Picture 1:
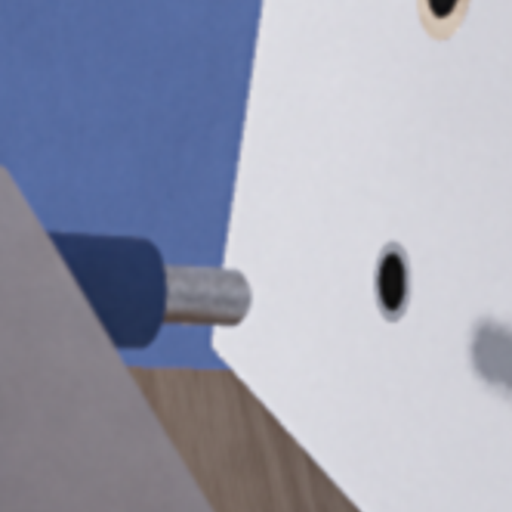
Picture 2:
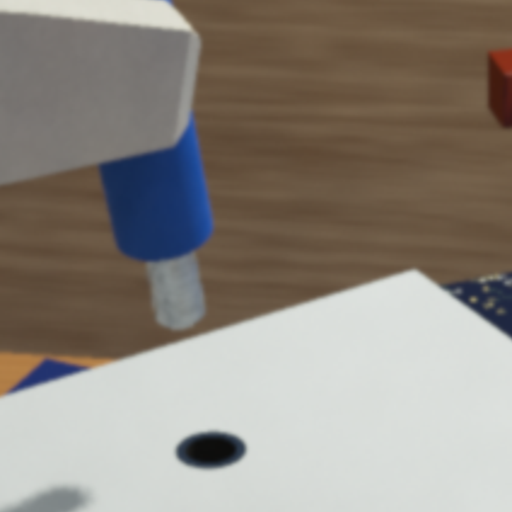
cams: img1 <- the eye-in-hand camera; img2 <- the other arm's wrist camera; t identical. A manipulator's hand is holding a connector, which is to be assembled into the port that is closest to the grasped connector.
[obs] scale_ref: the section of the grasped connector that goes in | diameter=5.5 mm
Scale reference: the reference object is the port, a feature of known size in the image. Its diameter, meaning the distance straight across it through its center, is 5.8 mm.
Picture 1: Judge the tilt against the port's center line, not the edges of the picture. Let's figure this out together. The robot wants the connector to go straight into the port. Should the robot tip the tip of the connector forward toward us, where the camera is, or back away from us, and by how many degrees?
Forward toward us, 10 degrees.
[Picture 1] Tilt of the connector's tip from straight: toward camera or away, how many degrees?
Away, 10°
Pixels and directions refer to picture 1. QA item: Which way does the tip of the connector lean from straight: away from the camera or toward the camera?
The tip leans 10° away from the camera.
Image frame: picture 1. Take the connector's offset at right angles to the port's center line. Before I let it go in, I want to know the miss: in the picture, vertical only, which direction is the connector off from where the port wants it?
Down
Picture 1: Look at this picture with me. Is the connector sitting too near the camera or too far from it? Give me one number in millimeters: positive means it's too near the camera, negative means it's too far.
+1.1 mm
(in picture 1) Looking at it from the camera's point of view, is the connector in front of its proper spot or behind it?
front
